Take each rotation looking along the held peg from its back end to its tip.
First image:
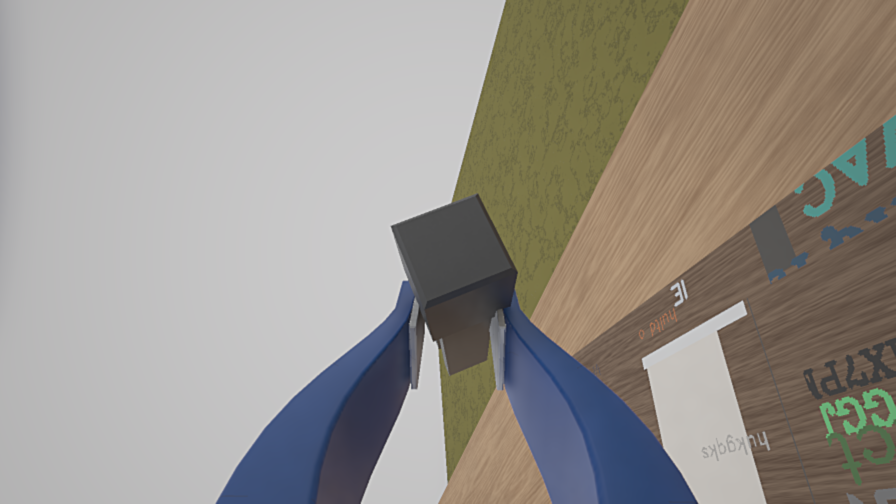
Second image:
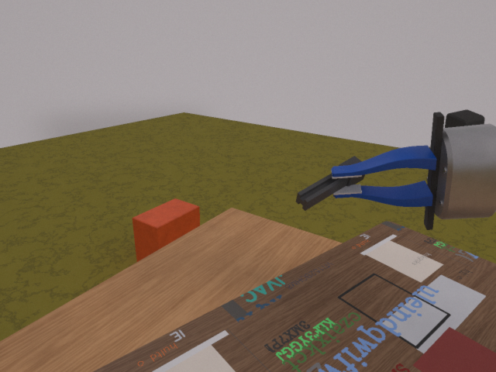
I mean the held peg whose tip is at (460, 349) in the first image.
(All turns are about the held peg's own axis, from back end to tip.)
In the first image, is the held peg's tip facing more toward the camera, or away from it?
away

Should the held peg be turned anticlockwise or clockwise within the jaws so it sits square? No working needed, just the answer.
clockwise
